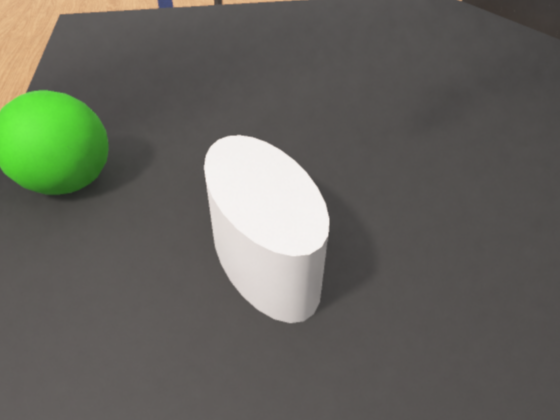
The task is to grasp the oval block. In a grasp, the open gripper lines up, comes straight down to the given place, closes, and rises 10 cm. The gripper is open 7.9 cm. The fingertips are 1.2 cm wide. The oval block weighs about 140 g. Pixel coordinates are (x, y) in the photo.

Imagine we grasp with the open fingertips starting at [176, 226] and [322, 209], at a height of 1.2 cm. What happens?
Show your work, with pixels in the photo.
Way in: clear.
The fingers overlap it by 3.2 cm from their tips.
Width at the pads: 4.6 cm
Once gripped, the pads press on it about 10° from head-on.
Weight: about 140 g
Center of mass: [262, 220], 1.4 cm horizontally from the middle of where it's gripped
The pads can hold that.
Answer: It's held firmly, and lifts cleanly.
